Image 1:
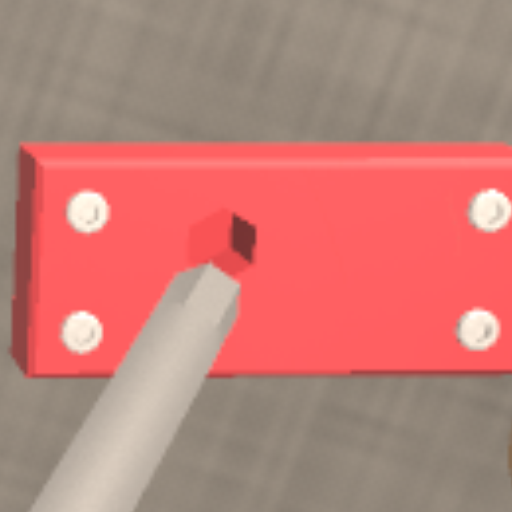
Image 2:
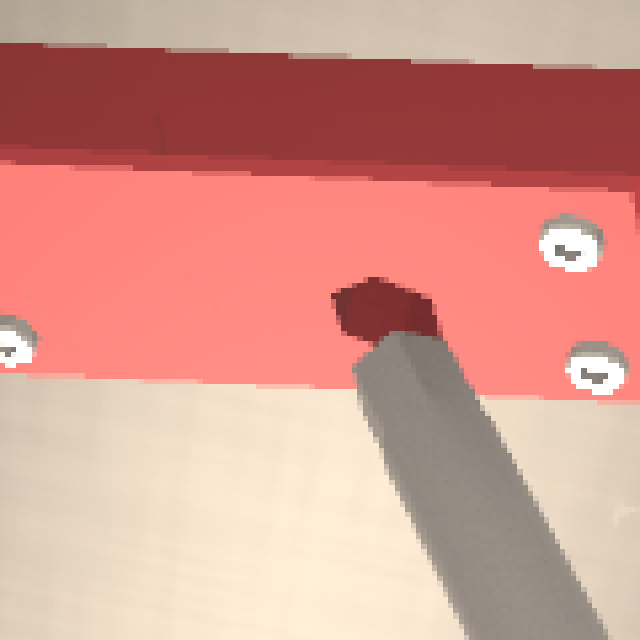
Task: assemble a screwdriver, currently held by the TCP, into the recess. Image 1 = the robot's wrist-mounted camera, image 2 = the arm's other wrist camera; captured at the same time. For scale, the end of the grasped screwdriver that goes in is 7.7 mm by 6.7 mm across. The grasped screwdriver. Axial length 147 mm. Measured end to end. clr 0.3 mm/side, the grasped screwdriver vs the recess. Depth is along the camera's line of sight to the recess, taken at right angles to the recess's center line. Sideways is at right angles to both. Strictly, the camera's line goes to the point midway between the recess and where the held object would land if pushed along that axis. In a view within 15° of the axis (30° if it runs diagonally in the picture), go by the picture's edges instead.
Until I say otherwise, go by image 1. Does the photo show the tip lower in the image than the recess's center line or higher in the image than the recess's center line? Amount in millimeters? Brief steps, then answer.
Tip at x=207, y=293, recess at x=221, y=246
Gap along the axis ≈ 8.0 mm
Pushed straight in, it lands at x=188, y=276
Its miss has a component of 29.7 px down in the image
Scale that way ≈ 9.11 px/mm
Offset = 29.7 / 9.11 = 3.3 mm
Final answer: Lower, 3.3 mm
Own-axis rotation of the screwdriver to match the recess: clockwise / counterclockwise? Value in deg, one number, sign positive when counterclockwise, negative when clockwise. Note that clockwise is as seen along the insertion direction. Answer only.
1
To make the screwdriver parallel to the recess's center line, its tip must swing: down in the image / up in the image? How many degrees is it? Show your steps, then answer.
Tip at x=207, y=293
30 mm back along its center line: x=123, y=439
If it were straight, that would be at x=296, y=370
The difference has a component of 81.2 px down in the image
At about 10.55 px/mm, that's 81.2 / 10.55 = 7.7 mm
Its back end leans asin(7.7 / 30) = 15° that way, so its tip points up in the image
Final answer: Down, 15 deg
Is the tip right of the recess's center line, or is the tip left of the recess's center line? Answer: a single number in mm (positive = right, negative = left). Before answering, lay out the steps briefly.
Tip at x=207, y=293, recess at x=221, y=246
Gap along the axis ≈ 8.0 mm
Pushed straight in, it lands at x=188, y=276
Its miss has a component of 31.4 px left
Scale that way ≈ 9.18 px/mm
Offset = 31.4 / 9.18 = 3.4 mm
Final answer: -3.4
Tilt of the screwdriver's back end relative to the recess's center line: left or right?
Left
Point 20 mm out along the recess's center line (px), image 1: x=276, y=288
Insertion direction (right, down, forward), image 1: [-0.05, -0.26, 0.96]
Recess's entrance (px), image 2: x=386, y=315
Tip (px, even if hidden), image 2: x=402, y=373
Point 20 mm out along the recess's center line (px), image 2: x=327, y=536
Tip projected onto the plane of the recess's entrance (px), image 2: x=425, y=287
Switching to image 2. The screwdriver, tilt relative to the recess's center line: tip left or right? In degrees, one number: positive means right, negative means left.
-21
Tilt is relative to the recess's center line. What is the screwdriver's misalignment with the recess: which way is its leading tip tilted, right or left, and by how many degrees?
Left, 21 degrees
